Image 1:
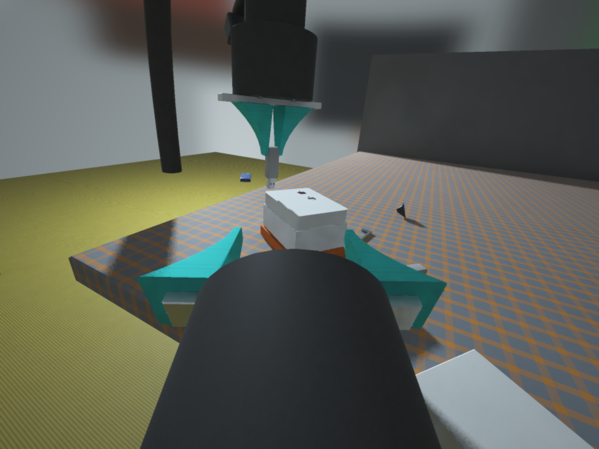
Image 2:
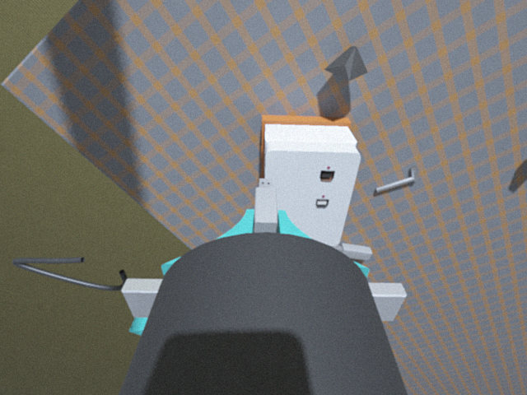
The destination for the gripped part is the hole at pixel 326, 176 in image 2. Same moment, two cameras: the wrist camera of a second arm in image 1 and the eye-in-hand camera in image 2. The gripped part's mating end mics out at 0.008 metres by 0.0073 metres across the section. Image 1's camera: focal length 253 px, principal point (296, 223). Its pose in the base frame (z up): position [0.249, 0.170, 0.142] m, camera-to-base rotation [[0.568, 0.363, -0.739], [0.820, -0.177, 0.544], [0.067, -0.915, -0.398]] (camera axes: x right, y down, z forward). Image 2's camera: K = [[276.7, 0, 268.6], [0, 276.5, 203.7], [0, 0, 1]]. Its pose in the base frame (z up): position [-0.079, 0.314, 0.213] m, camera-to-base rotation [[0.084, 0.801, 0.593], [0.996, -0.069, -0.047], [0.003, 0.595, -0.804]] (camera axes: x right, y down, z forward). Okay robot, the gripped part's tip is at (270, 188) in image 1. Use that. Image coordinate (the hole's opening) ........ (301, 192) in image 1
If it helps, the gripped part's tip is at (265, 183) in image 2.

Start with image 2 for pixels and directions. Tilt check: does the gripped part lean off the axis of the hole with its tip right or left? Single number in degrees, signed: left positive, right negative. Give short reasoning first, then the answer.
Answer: Tip at (265, 183)
30 mm back along its center line: (265, 212)
If it were straight, that would be at (265, 212)
The difference has a component of 0.6 px right
At about 1.82 px/mm, that's 0.6 / 1.82 = 0.3 mm
Its back end leans asin(0.3 / 30) = 1° that way, so its tip points left
So: 1
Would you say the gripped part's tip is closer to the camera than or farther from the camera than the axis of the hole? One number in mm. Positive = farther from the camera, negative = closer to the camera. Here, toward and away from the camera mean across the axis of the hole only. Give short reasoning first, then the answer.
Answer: Image 2: tip at (265, 183), hole at (326, 176)
Image 1: tip at (270, 188), hole at (301, 192)
Let g be the gap along the axis, d the offset away from image 2's camera, and s the offset to the right in image 2
s ≈ -39.6 mm
In image 2 it looks -8.3 mm out along the axis: 0.54 g + 0.82 d + 0.16 s = -8.3
In image 1 it looks 2.7 mm out along the axis: 0.96 g - 0.21 d + 0.2 s = 2.7
Solving: g = 9.2 mm, d = -8.5 mm
So: -8.5
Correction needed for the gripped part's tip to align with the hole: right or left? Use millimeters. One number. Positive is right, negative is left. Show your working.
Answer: Tip at (265, 183), hole at (326, 176)
Gap along the axis ≈ 9.1 mm
Pushed straight in, it lands at (265, 176)
Its miss has a component of 60.5 px left
Scale that way ≈ 1.53 px/mm
Offset = 60.5 / 1.53 = 39.5 mm
So: 39.5
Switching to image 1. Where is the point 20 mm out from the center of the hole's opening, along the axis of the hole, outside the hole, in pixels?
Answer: (303, 176)
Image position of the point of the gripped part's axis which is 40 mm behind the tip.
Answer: (272, 150)
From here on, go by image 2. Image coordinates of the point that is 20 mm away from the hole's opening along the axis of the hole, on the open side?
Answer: (332, 193)
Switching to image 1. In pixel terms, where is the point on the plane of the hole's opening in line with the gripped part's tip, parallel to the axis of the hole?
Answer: (270, 196)
